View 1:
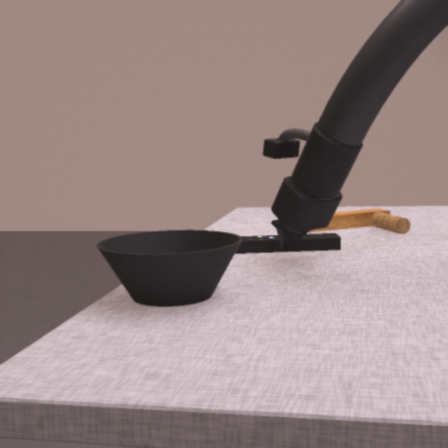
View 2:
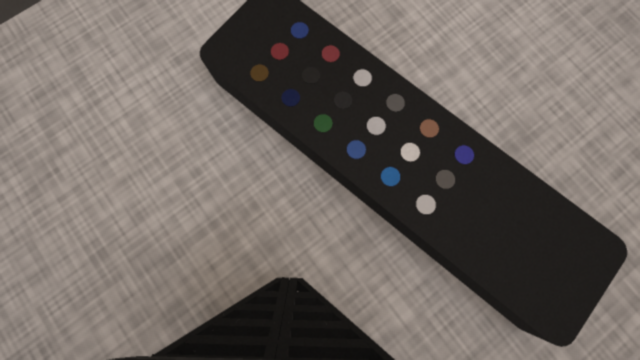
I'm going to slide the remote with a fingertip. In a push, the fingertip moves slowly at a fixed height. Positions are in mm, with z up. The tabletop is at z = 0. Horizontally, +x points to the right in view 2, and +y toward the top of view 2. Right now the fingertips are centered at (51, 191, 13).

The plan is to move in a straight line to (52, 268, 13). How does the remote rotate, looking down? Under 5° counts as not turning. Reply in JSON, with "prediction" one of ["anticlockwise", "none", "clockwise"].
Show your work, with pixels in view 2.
The push goes from (289, 282) to (294, 83).
In view 2, it goes mostly up.
The center of mass is at (395, 152). Projected to the push's height, it's at (398, 149).
The push's line passes left of the center of mass.
Pushing up, left of the center of mass, turns it clockwise.
Answer: {"prediction": "clockwise"}
